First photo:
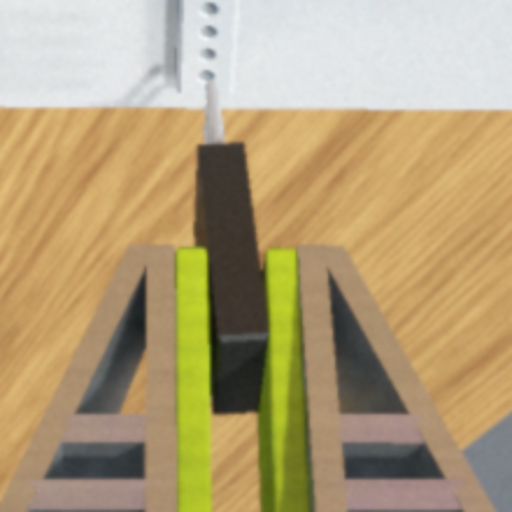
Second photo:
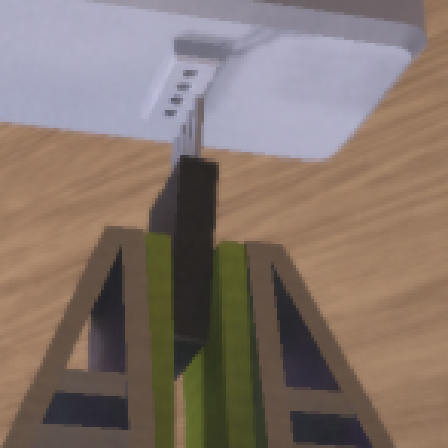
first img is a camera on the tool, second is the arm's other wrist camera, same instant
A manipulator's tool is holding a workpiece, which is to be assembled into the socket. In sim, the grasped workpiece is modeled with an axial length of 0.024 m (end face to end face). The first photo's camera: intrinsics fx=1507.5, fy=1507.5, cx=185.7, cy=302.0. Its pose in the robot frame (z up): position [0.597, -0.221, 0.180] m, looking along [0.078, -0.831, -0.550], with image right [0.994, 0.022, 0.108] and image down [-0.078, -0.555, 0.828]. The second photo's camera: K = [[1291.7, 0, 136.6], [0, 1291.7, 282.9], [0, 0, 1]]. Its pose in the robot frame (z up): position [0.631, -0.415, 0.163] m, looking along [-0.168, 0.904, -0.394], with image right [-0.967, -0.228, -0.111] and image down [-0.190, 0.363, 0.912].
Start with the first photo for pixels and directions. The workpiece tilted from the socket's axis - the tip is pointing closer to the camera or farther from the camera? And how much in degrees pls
closer, 1 degree
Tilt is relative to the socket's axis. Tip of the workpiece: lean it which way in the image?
Right
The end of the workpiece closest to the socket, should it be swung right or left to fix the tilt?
It should be swung right.
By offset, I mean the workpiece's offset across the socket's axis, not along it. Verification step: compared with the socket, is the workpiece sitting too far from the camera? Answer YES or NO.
YES
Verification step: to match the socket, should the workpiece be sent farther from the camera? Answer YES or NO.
NO
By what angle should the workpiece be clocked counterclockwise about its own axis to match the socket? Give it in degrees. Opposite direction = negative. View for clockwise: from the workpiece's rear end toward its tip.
0
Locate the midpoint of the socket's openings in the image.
[207, 44]
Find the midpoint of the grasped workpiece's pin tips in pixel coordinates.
[209, 116]
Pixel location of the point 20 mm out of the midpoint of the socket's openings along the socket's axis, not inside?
[212, 248]
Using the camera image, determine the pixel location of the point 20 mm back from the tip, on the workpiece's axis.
[234, 329]
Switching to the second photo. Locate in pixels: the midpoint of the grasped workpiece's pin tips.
[188, 119]
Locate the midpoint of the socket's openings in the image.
[181, 94]
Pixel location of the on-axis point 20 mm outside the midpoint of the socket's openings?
[180, 286]
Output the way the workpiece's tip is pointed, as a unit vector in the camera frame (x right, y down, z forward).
[0.08, -0.91, 0.41]
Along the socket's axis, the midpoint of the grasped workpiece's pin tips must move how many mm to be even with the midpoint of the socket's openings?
4.6 mm
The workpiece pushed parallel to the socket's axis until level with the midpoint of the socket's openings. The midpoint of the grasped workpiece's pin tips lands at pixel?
[188, 76]
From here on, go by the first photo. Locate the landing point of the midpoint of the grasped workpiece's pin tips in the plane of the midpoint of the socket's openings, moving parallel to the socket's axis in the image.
[208, 73]
